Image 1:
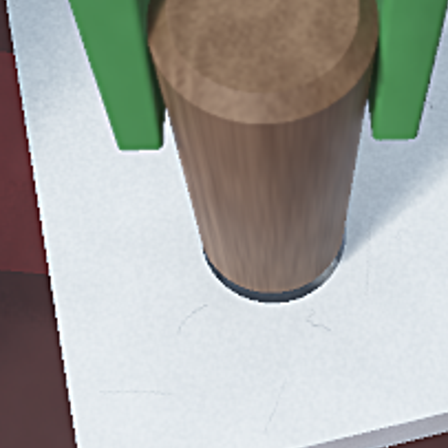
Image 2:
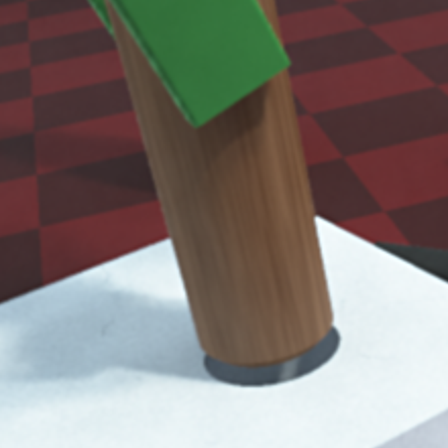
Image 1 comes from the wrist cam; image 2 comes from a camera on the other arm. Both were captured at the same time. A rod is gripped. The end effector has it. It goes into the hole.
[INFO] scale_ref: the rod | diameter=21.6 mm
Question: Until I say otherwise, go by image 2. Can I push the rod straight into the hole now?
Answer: Yes. It's lined up and straight, so guide it straight in.
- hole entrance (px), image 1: (273, 233)
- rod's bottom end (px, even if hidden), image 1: (272, 227)
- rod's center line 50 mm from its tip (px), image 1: (264, 60)
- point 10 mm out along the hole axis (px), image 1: (272, 210)
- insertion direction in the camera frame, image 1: [-0.02, 0.33, 0.94]
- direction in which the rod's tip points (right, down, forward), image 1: [-0.02, 0.33, 0.94]
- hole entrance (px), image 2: (272, 348)
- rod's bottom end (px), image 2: (268, 337)
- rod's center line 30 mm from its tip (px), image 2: (227, 159)
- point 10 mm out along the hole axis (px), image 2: (259, 294)
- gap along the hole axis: 2.2 mm
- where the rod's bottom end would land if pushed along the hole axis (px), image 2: (271, 349)
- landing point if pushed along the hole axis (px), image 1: (272, 232)
